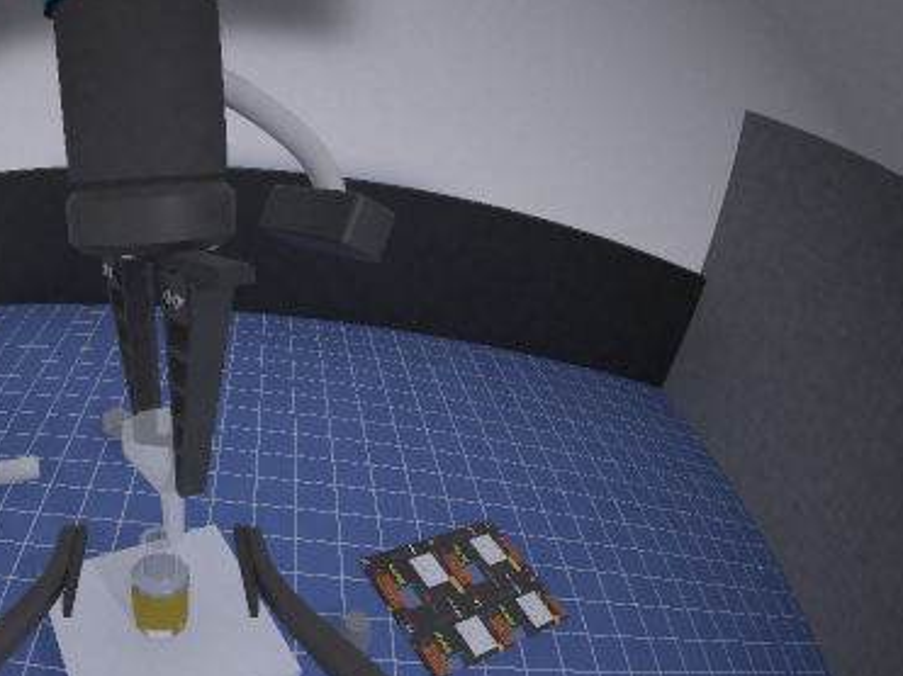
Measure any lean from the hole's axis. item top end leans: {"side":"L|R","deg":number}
{"side":"L","deg":2.8}
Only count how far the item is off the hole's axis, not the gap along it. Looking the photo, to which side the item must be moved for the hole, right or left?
Left
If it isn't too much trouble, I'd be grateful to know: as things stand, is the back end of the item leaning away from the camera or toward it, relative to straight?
Away
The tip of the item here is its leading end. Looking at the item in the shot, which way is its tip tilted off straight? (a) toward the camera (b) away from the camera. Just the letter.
a
